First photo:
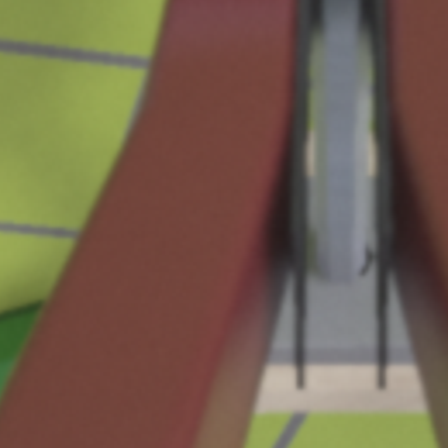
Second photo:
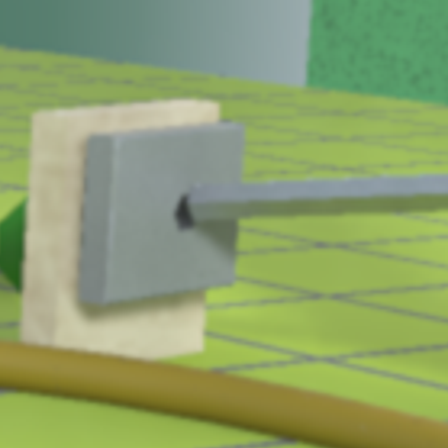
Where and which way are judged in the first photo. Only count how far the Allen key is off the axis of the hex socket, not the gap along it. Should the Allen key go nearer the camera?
No
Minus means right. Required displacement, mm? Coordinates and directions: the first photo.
-0.9 mm
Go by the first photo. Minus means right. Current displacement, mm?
0.9 mm
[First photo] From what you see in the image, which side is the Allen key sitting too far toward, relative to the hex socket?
The left
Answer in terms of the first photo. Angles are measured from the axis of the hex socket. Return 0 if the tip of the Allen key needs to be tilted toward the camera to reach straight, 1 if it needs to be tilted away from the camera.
0
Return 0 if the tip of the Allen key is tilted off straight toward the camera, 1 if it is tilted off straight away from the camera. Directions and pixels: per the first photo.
1
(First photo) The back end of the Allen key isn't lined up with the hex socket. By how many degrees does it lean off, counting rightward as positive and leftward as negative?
-4°
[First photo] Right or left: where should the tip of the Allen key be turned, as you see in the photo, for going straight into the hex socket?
left
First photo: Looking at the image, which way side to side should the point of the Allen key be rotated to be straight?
Left
